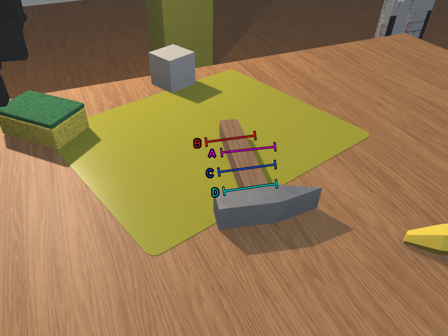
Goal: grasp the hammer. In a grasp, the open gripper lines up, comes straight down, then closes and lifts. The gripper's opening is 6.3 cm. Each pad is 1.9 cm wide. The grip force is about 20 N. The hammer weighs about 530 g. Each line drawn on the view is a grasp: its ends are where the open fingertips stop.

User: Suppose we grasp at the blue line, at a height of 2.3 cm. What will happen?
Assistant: The fingers miss it, and close on air.
